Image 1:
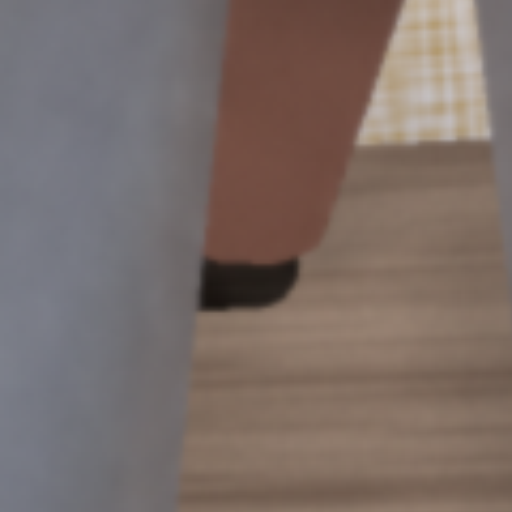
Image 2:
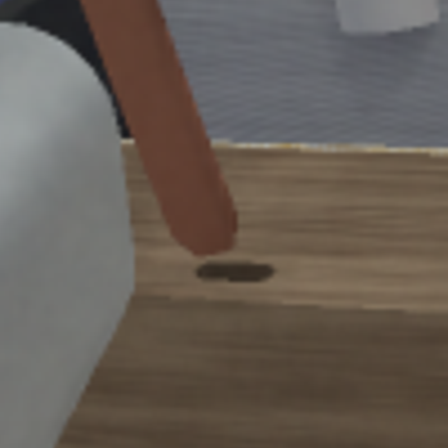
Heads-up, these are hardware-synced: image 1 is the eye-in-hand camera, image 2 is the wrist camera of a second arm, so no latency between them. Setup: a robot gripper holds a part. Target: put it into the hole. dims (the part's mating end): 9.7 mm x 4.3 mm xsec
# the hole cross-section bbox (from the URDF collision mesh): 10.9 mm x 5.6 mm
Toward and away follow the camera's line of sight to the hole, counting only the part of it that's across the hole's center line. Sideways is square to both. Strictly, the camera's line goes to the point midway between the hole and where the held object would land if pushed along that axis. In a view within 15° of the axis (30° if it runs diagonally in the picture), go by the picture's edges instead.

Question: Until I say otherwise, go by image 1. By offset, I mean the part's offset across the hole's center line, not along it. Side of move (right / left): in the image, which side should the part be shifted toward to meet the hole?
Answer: Left
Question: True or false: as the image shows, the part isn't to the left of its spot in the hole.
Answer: True
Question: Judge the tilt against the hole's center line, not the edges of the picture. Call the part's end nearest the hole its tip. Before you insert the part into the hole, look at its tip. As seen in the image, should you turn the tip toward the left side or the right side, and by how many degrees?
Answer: The right side, 14 degrees
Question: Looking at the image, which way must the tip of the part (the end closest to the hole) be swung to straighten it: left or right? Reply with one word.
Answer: right
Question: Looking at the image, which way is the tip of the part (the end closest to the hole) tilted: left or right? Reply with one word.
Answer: left
